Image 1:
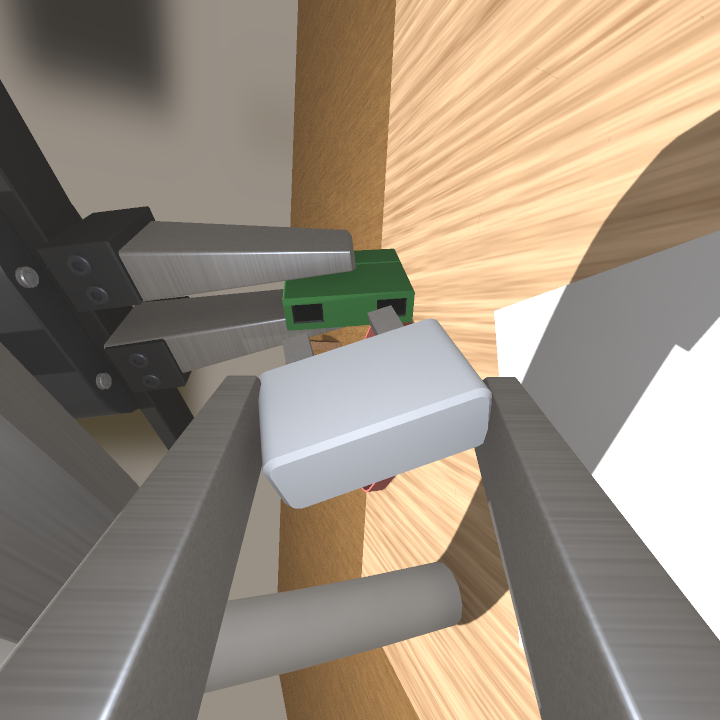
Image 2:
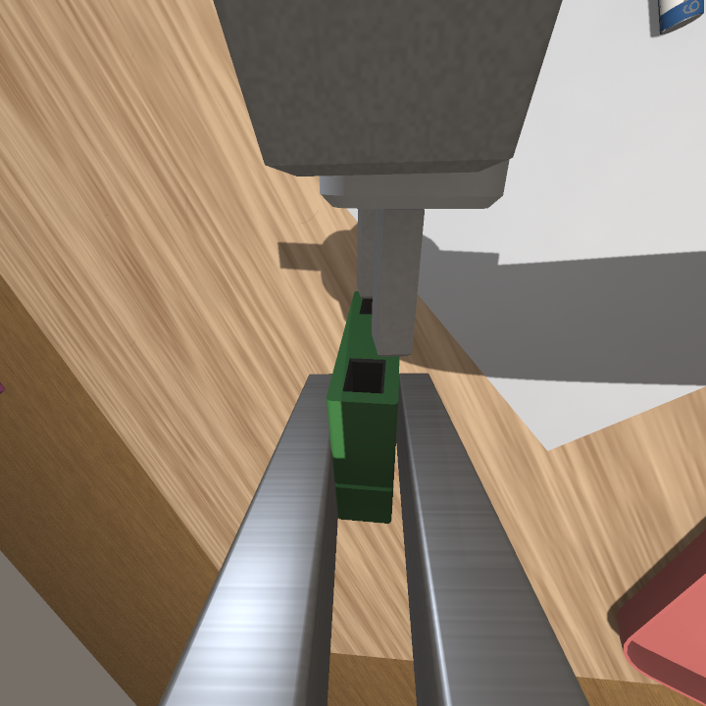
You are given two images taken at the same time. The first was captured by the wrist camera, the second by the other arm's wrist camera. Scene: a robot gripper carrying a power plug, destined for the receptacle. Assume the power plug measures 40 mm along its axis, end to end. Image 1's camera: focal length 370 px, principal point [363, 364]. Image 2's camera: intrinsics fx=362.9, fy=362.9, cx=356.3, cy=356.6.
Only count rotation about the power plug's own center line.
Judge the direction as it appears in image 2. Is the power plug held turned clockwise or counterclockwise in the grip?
Counterclockwise

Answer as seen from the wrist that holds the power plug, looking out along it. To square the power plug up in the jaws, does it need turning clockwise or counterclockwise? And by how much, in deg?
Clockwise, 11°

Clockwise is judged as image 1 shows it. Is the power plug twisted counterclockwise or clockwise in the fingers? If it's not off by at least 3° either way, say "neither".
Counterclockwise
